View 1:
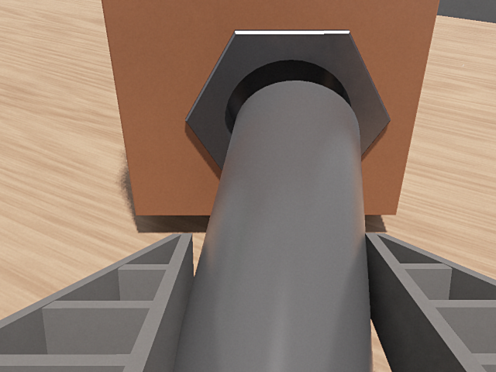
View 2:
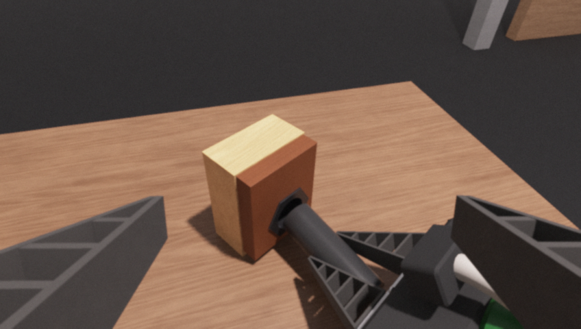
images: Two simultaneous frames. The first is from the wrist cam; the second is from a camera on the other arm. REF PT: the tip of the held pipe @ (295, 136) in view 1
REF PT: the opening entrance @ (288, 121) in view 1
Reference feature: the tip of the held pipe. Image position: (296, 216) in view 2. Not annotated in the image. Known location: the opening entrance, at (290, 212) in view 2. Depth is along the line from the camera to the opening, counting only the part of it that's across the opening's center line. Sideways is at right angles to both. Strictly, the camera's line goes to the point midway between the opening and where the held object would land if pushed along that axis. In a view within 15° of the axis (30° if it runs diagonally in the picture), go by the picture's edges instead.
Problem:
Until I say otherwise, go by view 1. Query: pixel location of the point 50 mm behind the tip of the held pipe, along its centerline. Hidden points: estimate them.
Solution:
(278, 307)
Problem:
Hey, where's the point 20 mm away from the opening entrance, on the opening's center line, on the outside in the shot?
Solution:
(294, 163)
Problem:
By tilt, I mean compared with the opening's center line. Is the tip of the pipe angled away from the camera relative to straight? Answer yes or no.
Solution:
no
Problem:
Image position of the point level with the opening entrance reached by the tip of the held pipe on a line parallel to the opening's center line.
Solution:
(294, 125)
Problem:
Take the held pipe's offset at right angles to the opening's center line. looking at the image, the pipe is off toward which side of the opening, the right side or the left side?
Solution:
the right side
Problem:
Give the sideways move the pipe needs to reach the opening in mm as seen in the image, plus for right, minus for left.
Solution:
-1 mm
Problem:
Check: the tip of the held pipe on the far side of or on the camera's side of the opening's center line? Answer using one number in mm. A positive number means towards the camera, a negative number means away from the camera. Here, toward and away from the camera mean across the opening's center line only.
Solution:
-1
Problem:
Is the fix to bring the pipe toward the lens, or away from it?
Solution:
Toward the lens, 1 mm.
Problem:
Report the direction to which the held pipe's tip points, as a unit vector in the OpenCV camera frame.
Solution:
[0.13, -0.66, 0.74]
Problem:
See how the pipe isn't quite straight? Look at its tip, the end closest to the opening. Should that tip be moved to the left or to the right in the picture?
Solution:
Left
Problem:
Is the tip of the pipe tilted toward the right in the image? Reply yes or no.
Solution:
yes
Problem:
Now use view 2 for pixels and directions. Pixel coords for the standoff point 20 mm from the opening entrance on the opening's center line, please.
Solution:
(307, 225)
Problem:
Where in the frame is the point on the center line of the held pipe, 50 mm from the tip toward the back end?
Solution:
(334, 257)
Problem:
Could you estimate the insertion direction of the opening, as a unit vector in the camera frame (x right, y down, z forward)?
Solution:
[-0.72, -0.46, 0.51]
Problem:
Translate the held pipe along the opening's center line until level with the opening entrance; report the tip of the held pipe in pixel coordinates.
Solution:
(291, 212)
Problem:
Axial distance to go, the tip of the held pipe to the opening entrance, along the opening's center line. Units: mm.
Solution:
6 mm
